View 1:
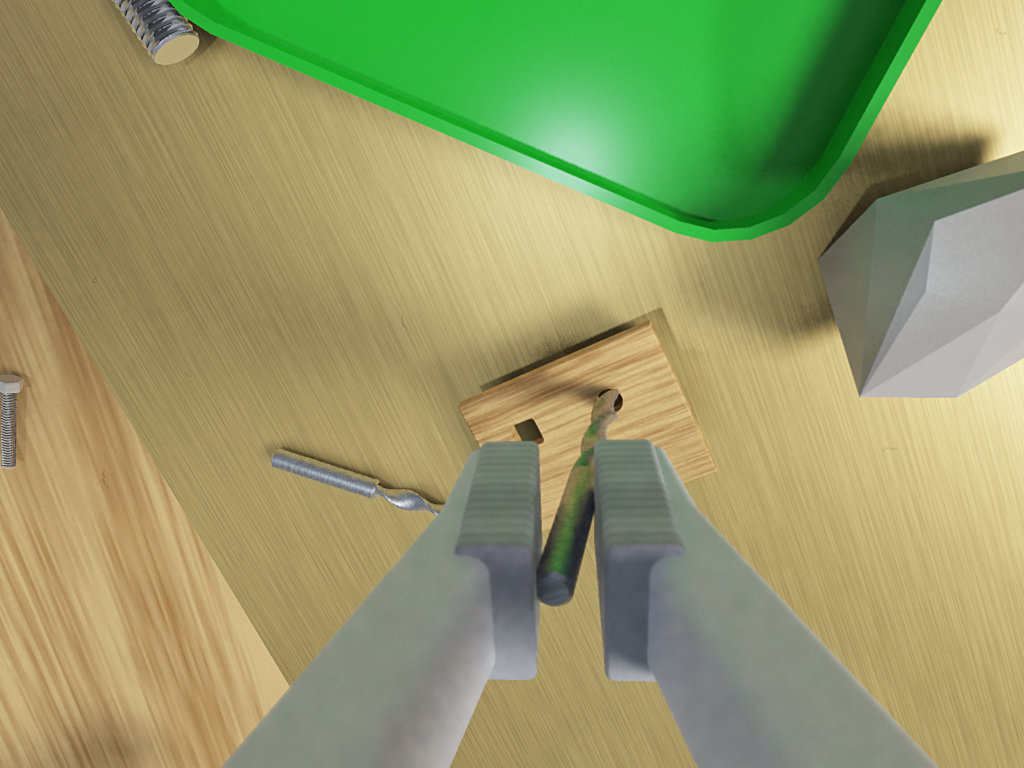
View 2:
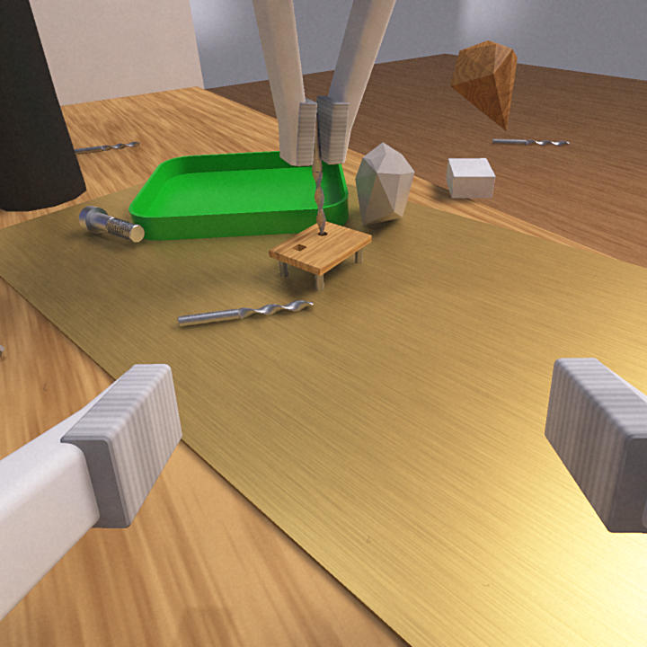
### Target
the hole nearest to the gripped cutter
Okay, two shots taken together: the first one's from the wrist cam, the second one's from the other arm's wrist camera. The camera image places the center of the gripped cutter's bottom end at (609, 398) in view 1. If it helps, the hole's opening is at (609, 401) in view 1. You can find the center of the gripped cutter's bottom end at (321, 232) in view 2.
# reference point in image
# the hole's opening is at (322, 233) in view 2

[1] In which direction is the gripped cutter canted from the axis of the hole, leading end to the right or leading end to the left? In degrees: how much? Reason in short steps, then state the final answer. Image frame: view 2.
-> Leading end at (321, 232)
50 mm back along its center line: (315, 150)
If it were straight, that would be at (318, 149)
The difference has a component of 2.9 px to the left
At about 1.82 px/mm, that's 2.9 / 1.82 = 1.6 mm
Its back end leans asin(1.6 / 50) = 2° that way, so its leading end points to the right
=> right, 2°
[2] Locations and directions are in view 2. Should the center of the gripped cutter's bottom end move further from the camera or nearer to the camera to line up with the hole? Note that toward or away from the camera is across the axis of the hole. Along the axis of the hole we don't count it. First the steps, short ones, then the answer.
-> View 2: leading end at (321, 232), hole at (322, 233)
View 1: leading end at (609, 398), hole at (609, 401)
Let g be the gap along the axis, d the offset away from view 2's camera, and s the offset to the right in view 2
s ≈ -0.4 mm
In view 2 it looks 0.6 mm out along the axis: 0.9 g + 0.44 d = 0.6
In view 1 it looks -0.8 mm out along the axis: 0.36 g - 0.9 d + 0.26 s = -0.8
Solving: g = 0.2 mm, d = 0.9 mm
=> nearer
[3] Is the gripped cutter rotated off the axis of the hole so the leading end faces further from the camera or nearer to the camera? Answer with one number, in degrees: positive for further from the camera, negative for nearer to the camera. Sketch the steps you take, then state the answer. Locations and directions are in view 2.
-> If it were straight, the gripped cutter would be seen about 64° from end-on
It's seen about 62° from end-on
Its back end leans 64 - 62 = 2° nearer to the camera, so its leading end points further from the camera
=> 2
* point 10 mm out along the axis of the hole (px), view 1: (606, 417)
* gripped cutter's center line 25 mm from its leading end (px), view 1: (595, 445)
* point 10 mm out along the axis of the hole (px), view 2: (322, 218)
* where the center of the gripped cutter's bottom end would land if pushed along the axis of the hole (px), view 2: (321, 233)
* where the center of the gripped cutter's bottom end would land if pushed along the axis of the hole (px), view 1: (609, 397)
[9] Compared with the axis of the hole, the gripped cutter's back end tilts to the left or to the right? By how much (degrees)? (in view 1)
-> left, 2°
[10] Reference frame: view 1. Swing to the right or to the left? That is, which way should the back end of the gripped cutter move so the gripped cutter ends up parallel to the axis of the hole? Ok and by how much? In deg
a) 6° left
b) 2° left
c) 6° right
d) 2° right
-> d
